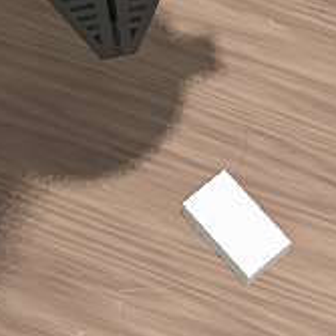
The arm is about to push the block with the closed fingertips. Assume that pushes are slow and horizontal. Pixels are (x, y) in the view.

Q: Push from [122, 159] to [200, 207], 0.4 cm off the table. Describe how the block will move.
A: It slides along with almost no turn.
